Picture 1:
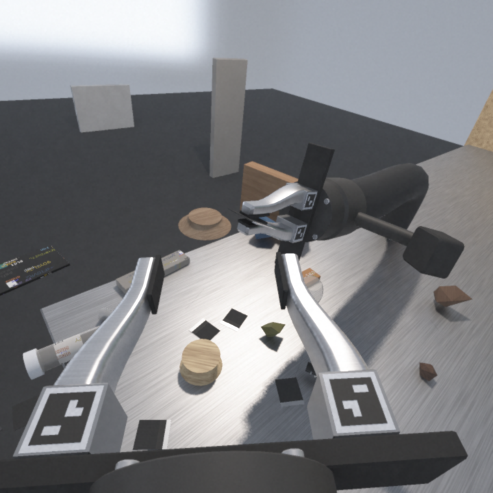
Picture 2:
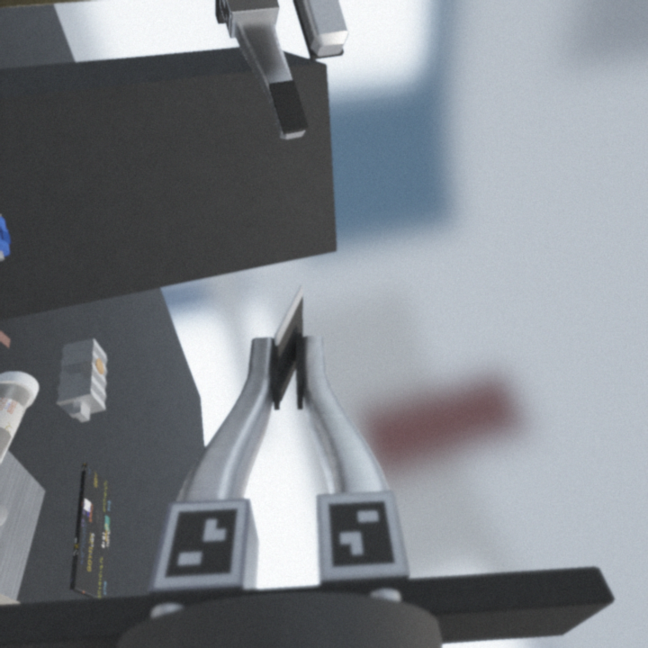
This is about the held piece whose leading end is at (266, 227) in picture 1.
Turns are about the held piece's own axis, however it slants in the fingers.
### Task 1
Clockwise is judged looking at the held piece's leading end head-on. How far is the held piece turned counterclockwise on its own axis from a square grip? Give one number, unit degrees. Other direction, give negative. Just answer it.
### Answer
-17
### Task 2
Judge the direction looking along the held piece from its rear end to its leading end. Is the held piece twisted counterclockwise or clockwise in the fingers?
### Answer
Counterclockwise
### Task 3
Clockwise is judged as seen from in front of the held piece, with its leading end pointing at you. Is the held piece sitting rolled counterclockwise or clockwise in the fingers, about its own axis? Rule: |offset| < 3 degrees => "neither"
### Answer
Clockwise
